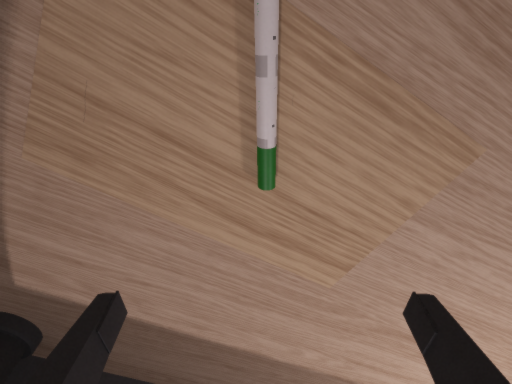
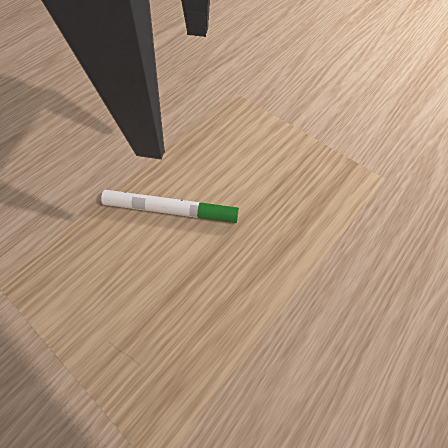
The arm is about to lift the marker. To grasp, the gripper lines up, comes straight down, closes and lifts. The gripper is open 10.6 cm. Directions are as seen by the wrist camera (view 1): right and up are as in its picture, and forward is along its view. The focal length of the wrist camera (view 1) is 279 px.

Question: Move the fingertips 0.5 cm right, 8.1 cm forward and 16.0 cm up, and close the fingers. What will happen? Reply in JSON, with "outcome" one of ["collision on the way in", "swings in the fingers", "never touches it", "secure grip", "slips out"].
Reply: {"outcome": "secure grip"}

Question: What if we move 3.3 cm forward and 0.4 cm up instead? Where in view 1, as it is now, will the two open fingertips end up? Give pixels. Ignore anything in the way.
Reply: (155, 267) and (370, 267)

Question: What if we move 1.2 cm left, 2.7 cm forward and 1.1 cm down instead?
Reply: (124, 303) and (349, 304)

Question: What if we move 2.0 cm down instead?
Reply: (123, 355) and (407, 356)

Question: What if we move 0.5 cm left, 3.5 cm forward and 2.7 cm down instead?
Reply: (146, 329) and (358, 329)

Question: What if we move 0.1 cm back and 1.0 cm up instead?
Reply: (122, 276) and (409, 276)

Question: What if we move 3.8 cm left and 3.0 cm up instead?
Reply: (21, 221) and (304, 222)

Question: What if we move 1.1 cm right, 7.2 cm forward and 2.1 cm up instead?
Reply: (194, 223) and (362, 223)
